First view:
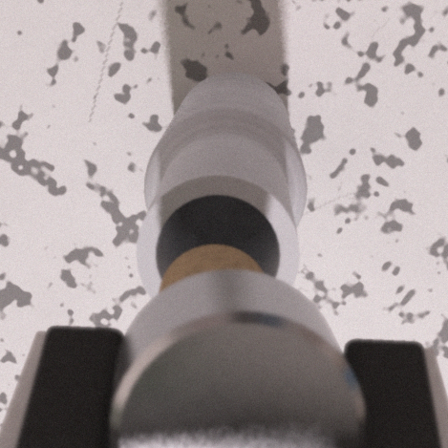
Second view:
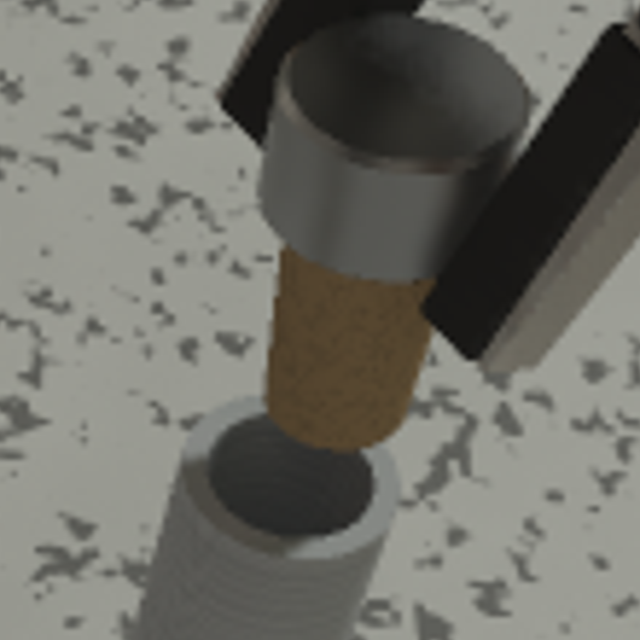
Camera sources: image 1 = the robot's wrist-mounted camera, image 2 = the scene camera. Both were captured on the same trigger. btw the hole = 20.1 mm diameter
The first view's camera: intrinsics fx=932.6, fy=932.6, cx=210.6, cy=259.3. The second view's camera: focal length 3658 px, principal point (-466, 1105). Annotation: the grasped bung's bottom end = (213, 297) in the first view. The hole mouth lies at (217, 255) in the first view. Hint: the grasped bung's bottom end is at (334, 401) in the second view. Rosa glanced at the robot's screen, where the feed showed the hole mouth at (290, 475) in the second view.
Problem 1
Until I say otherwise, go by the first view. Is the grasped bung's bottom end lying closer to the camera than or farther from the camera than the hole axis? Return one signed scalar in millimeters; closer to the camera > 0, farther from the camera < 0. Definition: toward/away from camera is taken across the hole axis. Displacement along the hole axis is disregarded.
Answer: -3
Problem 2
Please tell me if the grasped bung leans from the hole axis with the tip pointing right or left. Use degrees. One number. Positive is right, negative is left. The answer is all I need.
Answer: -6
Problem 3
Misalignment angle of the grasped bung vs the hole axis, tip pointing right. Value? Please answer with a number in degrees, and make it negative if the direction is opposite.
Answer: -6
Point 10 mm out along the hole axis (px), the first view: (215, 274)
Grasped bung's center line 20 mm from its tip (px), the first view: (223, 347)
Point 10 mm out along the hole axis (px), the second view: (309, 416)
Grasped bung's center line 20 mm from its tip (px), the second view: (365, 267)
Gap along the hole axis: 11 mm
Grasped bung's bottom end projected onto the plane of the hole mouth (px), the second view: (314, 465)
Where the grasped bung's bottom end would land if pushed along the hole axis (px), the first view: (216, 276)
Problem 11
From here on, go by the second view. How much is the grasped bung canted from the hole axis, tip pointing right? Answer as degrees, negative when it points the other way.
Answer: 4
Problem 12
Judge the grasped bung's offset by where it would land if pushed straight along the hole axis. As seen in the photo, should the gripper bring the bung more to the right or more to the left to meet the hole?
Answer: It should bring it more to the left.
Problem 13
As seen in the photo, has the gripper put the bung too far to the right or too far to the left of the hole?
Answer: It has put it too far to the right.
